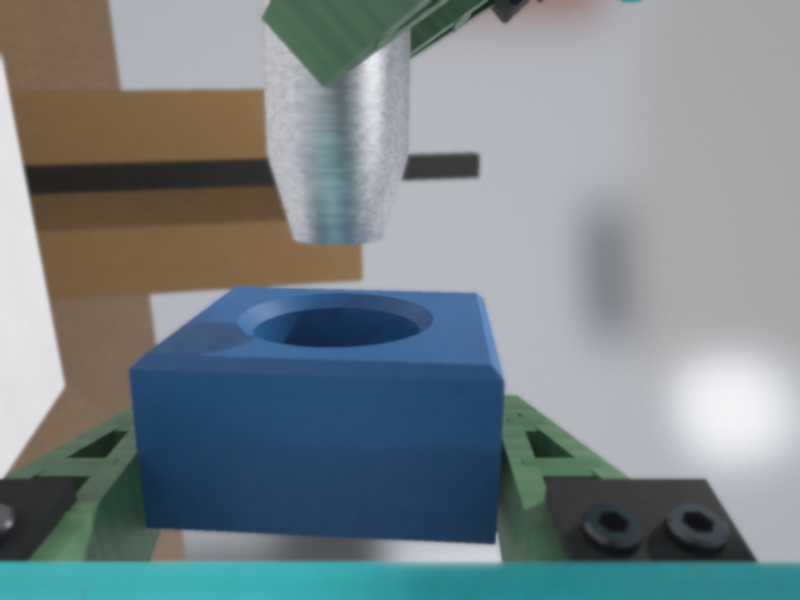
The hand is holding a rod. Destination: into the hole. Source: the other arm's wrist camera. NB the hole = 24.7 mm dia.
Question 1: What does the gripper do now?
It's lined up and straight, so guide it straight in.
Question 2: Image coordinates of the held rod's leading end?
(339, 237)
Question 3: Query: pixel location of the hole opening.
(336, 316)
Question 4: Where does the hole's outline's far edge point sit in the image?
(336, 296)
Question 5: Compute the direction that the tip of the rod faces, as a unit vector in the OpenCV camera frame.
[-0.01, 0.97, 0.25]
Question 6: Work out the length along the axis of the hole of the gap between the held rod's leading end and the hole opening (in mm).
12
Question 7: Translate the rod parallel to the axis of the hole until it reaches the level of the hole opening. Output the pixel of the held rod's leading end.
(340, 316)
